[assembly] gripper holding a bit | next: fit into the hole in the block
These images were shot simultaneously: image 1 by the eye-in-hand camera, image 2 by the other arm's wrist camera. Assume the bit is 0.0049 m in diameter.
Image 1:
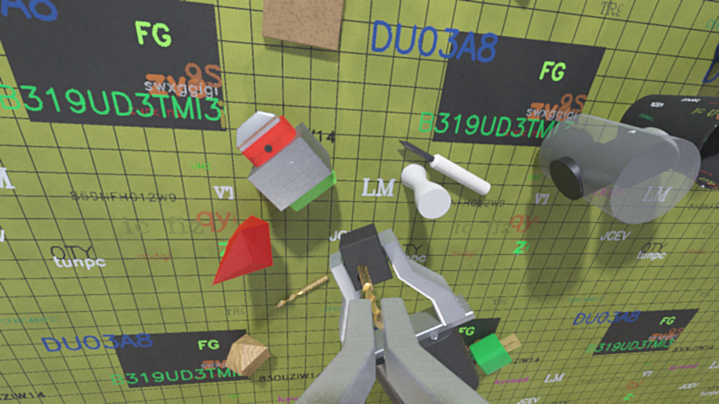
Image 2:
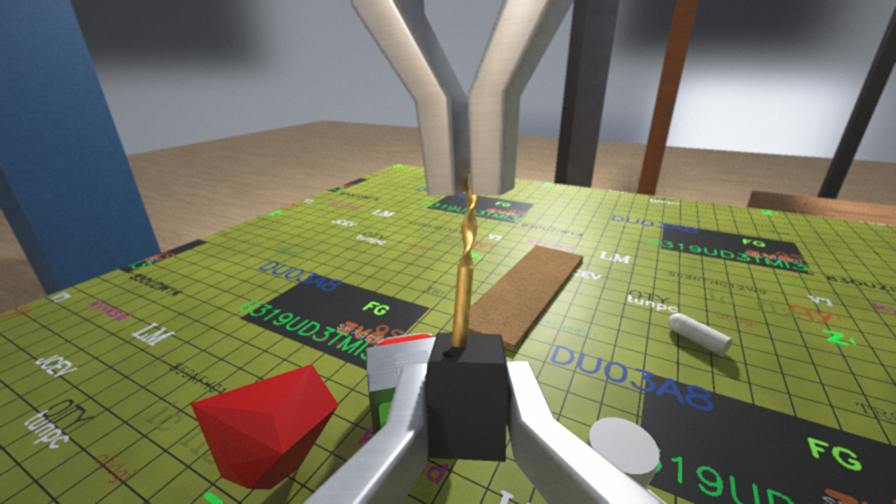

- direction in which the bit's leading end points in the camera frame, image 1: [-0.10, -0.18, 0.98]
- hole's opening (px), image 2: (451, 354)
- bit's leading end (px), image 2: (458, 345)
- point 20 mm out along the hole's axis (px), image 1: (363, 293)
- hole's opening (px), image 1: (362, 277)
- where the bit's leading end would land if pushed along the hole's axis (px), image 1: (362, 267)
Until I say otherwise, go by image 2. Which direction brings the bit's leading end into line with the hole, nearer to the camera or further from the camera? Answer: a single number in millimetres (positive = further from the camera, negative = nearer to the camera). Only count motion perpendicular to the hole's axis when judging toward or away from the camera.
-5.5
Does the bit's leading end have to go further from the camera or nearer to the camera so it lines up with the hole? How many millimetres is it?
nearer, 5.5 mm
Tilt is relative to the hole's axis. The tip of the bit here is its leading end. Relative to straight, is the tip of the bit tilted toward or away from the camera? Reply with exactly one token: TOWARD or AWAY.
AWAY
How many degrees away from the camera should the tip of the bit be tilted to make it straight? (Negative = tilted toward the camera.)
-3°
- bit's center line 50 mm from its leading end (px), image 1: (376, 315)
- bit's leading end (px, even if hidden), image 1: (362, 268)
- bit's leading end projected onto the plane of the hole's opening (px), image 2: (458, 347)
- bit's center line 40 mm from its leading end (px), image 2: (470, 217)
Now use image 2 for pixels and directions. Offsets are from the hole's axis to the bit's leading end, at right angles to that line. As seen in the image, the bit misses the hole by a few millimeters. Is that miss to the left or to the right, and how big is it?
To the right, 2.3 mm
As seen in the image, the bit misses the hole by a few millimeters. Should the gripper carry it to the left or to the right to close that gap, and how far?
To the left, 2.3 mm
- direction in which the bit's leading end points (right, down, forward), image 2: [-0.08, 0.98, 0.17]
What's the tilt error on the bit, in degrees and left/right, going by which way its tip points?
4° left
